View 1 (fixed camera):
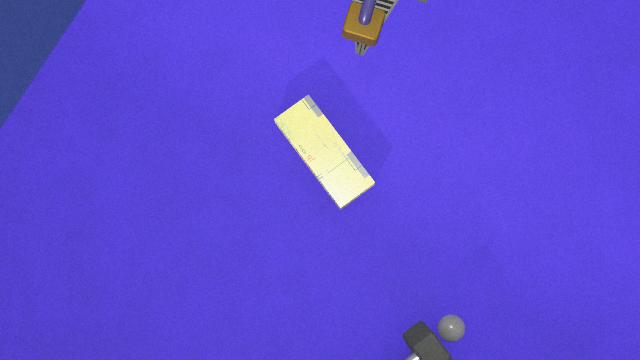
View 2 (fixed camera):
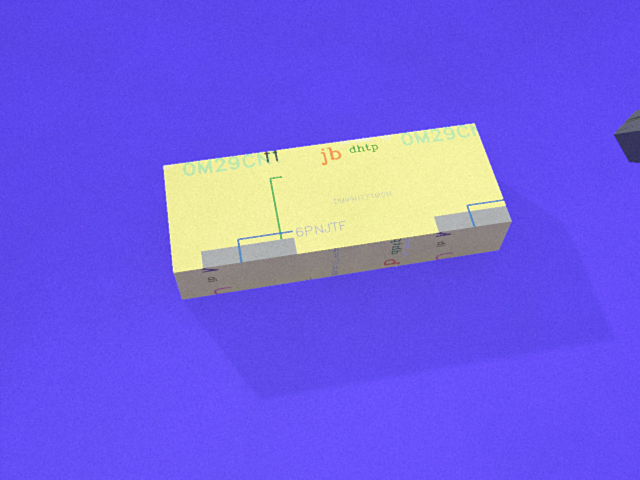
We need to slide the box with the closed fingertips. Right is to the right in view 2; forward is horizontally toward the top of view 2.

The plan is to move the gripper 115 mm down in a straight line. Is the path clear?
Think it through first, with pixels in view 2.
Path of the gripper's tip: (631, 136) to (515, 334)
Height above the table: 163 mm to 48 mm
Nothing is in the way.
Answer: Yes
